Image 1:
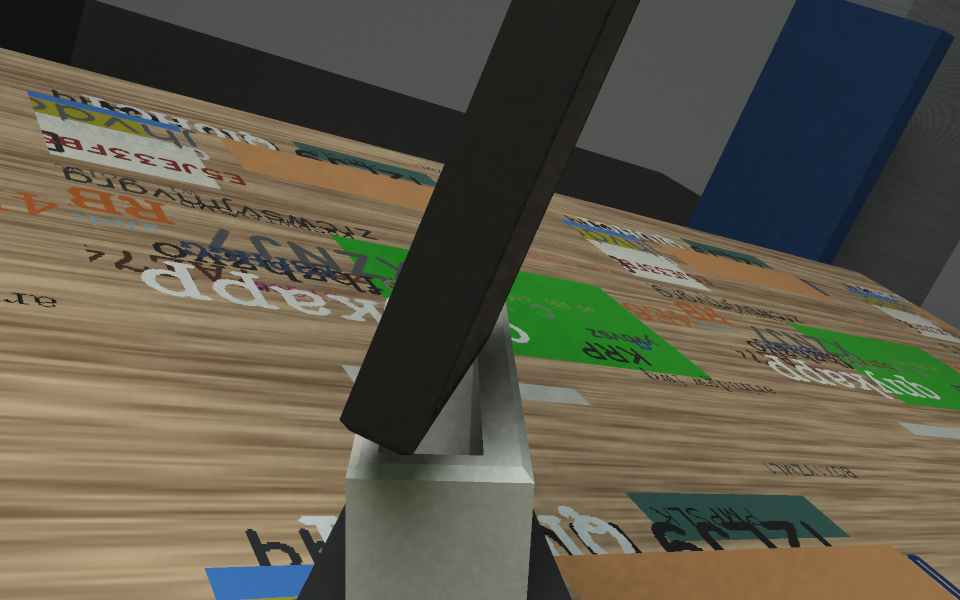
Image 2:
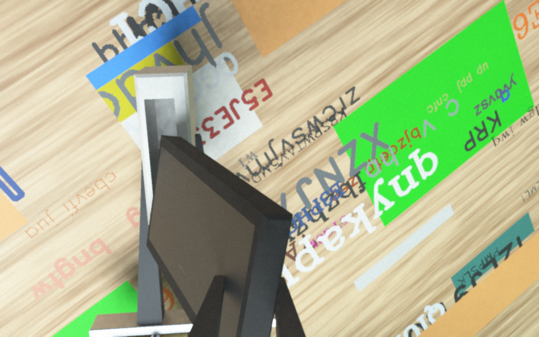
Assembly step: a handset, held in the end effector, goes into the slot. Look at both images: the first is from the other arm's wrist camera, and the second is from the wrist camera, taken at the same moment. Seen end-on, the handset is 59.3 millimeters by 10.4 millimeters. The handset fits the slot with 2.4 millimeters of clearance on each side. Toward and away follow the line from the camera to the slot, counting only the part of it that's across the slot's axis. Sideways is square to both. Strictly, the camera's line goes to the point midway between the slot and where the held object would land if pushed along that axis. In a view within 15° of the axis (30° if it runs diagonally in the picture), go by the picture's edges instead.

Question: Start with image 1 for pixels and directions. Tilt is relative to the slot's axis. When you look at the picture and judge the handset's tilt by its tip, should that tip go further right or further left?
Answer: The tip should go further right.
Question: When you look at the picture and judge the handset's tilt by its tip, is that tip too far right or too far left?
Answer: The tip is too far left.
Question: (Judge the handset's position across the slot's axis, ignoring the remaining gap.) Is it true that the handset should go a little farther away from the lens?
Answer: Yes
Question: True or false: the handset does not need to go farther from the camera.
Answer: False
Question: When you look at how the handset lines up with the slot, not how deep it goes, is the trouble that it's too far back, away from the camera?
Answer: No
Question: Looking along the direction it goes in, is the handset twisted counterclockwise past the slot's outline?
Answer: No.
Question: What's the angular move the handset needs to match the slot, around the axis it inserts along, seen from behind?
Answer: 12 degrees counterclockwise
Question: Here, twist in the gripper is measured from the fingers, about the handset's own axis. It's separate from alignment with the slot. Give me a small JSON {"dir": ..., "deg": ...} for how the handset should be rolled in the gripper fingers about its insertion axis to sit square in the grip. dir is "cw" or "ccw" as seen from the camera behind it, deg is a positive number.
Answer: {"dir": "ccw", "deg": 8}
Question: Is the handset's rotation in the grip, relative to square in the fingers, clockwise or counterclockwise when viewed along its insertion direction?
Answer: Clockwise
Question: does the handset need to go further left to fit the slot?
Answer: no
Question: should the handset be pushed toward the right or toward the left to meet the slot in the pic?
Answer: toward the right
